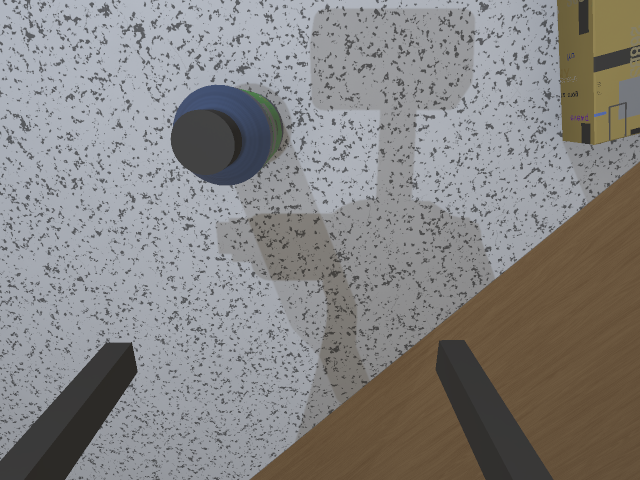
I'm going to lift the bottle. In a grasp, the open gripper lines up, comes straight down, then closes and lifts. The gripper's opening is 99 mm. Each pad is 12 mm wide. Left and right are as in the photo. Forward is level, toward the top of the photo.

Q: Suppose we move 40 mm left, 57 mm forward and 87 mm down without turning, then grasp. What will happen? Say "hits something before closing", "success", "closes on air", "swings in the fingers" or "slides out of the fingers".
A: success

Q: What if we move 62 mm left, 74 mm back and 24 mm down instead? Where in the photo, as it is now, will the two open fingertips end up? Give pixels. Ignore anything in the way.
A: (47, 462) and (267, 460)

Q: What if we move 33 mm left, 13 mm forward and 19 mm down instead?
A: (61, 295) and (334, 293)

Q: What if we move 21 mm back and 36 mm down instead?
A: (180, 344) and (406, 342)

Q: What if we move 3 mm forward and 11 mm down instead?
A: (148, 331) and (428, 329)

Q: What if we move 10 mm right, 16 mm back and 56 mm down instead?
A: (214, 313) and (419, 311)

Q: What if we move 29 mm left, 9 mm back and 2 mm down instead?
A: (54, 375) and (346, 373)

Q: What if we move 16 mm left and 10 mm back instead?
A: (91, 382) and (385, 380)
